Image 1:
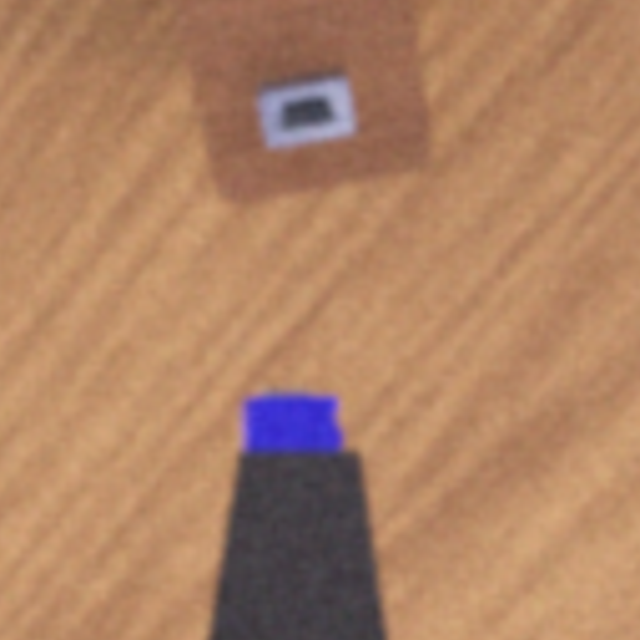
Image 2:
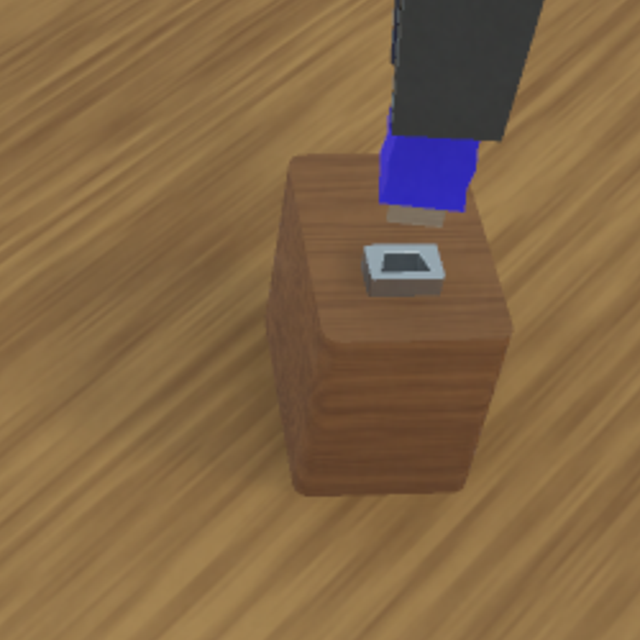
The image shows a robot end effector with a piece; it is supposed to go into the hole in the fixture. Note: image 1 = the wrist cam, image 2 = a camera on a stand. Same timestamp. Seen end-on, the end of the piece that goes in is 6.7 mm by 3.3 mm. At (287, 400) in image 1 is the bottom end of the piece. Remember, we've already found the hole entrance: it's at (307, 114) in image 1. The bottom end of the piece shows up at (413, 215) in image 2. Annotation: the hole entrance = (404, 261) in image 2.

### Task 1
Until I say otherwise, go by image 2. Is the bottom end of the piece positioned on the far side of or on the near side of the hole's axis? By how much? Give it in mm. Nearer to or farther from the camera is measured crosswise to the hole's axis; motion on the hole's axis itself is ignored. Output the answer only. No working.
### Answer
Near side, 20.9 mm
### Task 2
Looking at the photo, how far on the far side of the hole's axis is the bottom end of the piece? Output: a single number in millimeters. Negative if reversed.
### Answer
-20.9
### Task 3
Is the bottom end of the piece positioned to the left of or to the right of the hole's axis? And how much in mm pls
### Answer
Left, 0.2 mm
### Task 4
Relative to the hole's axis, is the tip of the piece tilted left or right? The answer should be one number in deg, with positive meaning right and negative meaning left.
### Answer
0
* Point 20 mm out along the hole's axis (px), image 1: (318, 195)
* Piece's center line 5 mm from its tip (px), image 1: (289, 427)
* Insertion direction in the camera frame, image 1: [-0.06, -0.58, 0.81]
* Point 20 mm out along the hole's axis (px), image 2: (429, 155)
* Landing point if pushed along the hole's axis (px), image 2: (377, 368)
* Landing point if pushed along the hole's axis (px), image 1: (275, 270)
